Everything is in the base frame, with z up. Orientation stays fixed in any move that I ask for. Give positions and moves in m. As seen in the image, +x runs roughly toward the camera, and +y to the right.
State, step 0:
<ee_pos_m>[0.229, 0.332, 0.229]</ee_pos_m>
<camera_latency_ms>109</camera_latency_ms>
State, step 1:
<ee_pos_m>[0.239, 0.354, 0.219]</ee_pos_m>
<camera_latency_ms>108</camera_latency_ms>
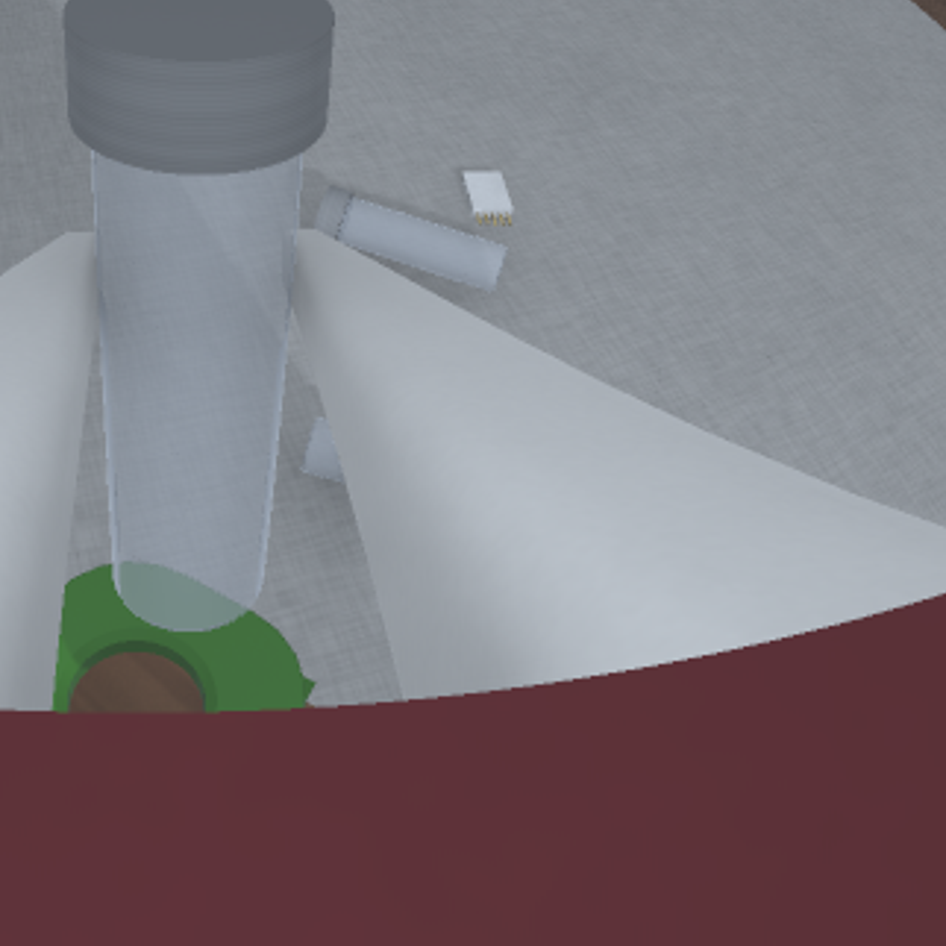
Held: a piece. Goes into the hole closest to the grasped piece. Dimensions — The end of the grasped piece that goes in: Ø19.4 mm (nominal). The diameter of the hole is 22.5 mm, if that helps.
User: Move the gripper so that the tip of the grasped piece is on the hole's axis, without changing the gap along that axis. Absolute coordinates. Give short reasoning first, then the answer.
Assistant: Now at [0.239, 0.354, 0.219]
Move by [0.004, -0.006, 0.000]
x: 0.239 + 0.004 = 0.243
y: 0.354 - 0.006 = 0.348
z: 0.219 + 0.000 = 0.219
So: [0.243, 0.348, 0.219]
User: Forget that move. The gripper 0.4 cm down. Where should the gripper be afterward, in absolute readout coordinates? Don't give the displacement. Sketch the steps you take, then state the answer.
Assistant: Now at [0.239, 0.354, 0.219]
Move by [0.000, 0.000, -0.004]
x: 0.239 + 0.000 = 0.239
y: 0.354 + 0.000 = 0.354
z: 0.219 - 0.004 = 0.215
So: [0.239, 0.354, 0.215]
